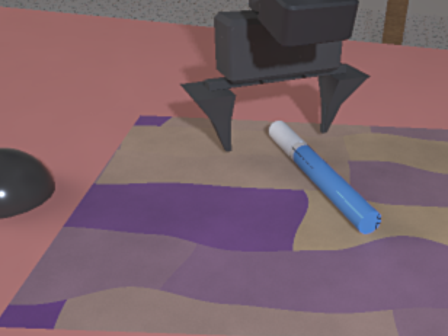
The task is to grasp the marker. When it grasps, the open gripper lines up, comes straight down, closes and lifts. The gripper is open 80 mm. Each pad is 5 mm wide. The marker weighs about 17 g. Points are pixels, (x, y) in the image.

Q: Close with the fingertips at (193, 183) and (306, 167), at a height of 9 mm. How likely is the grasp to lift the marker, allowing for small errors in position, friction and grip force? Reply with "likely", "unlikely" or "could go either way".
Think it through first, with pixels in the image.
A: Way in: a finger hits the marker at (310, 157).
Answer: unlikely
